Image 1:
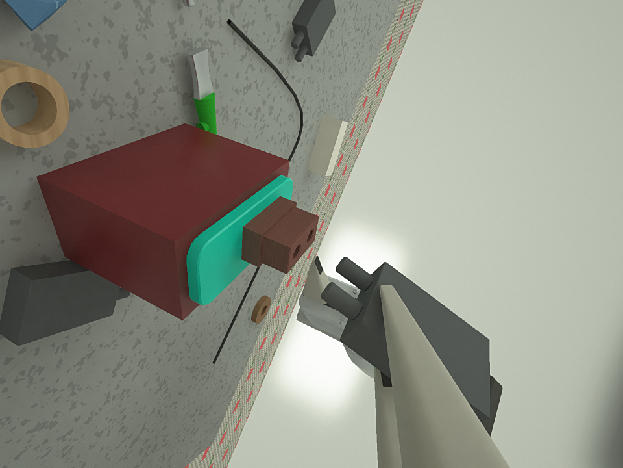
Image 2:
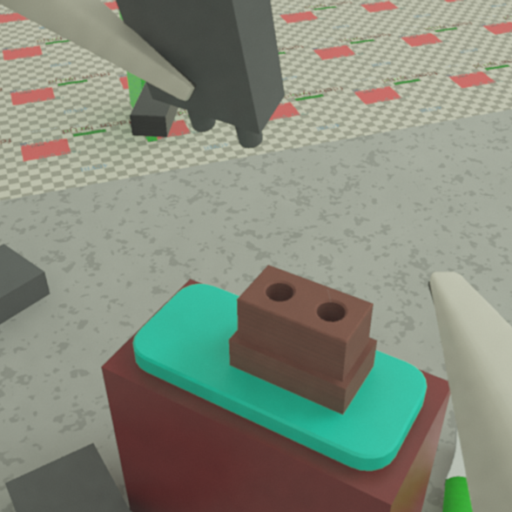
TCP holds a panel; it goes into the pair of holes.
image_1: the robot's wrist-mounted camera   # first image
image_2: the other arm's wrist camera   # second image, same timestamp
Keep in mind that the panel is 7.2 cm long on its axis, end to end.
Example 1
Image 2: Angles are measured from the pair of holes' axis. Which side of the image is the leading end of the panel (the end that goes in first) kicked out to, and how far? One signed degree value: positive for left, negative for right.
-7°
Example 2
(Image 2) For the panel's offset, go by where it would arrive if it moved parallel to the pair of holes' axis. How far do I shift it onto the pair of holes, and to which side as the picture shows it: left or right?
23.3 mm to the right
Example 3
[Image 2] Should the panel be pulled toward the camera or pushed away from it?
pulled
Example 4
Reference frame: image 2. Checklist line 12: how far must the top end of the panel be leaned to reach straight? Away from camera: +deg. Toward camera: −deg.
21°
